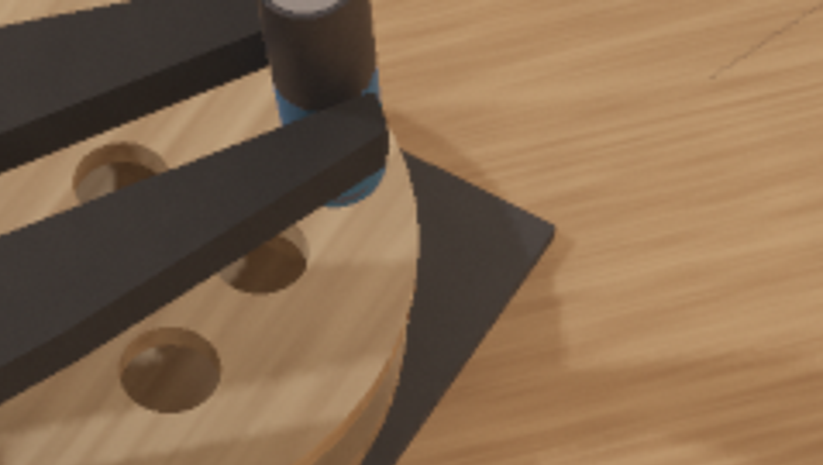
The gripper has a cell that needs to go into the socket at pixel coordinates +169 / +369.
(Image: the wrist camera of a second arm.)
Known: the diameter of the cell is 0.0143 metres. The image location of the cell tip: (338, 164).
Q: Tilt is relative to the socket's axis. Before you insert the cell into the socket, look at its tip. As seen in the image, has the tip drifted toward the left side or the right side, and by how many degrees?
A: The right side, 8 degrees

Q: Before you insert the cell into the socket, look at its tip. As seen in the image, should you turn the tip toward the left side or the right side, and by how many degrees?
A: The left side, 8 degrees

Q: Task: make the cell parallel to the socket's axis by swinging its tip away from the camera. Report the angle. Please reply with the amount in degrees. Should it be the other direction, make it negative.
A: -12

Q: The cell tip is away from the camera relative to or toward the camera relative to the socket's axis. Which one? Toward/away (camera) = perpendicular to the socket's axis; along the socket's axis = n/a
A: away

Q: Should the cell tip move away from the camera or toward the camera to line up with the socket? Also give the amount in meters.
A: 0.0181 m toward

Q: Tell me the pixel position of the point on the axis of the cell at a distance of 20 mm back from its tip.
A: (327, 92)

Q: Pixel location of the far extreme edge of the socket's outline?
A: (172, 326)

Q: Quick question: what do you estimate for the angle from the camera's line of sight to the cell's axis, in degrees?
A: 29

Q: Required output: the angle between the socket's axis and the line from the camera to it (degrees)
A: 35

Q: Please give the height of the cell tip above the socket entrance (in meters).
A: 0.0271

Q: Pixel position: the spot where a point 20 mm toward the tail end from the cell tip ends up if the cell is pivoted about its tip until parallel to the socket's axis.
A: (348, 66)

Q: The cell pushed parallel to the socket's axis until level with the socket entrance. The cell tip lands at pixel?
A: (327, 279)
